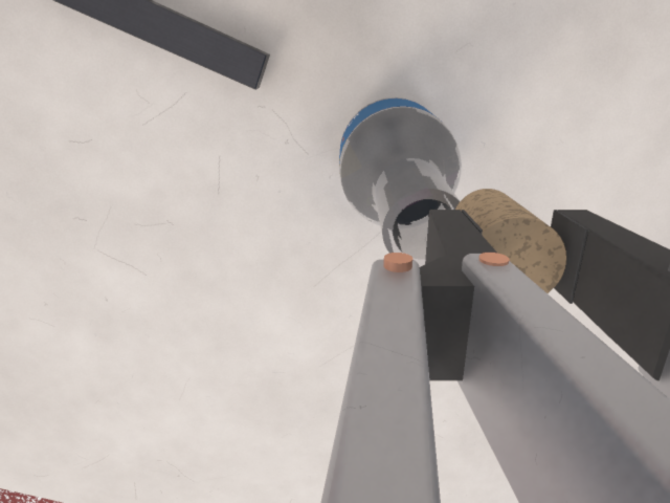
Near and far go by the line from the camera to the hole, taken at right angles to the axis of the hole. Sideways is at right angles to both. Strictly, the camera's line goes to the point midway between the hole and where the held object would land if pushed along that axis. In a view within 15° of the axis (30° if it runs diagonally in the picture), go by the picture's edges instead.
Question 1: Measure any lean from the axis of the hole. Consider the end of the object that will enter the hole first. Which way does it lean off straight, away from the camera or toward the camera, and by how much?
Away from the camera, 8.4°
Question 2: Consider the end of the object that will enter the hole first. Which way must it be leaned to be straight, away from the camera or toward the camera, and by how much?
Toward the camera, 8.4°
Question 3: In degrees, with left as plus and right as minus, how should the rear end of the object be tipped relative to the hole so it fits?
-2.2°
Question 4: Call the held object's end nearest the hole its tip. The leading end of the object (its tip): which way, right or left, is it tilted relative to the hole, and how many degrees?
Right, 2.2°
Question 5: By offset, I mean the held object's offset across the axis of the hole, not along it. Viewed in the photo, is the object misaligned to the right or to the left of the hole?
Right
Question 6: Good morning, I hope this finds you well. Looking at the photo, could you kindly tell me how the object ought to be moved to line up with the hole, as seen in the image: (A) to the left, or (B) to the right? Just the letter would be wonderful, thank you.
A
